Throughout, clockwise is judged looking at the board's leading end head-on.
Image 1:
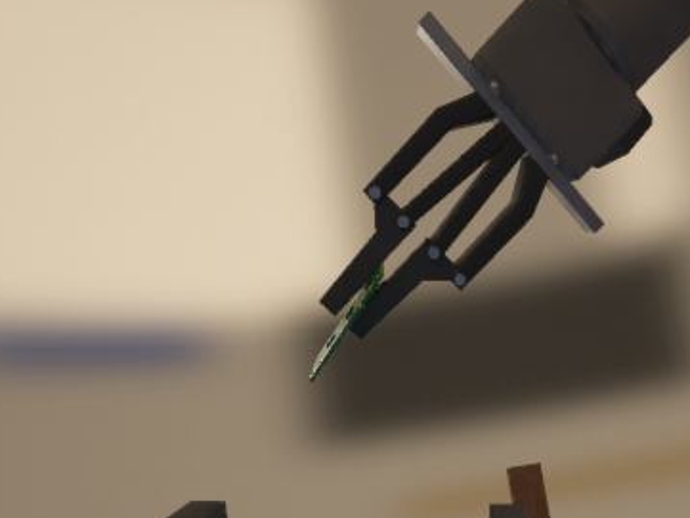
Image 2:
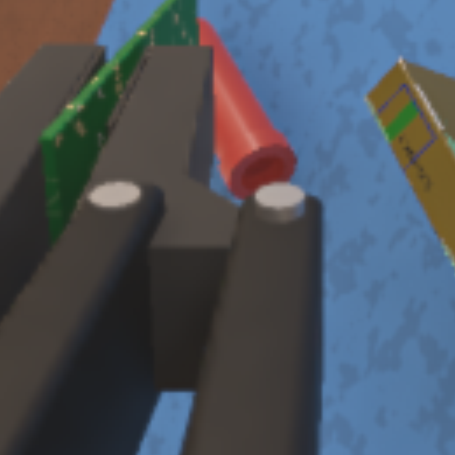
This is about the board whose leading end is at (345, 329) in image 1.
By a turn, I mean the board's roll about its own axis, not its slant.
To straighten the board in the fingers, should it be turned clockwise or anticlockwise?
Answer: Clockwise

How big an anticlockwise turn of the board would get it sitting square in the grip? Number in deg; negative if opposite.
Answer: -9
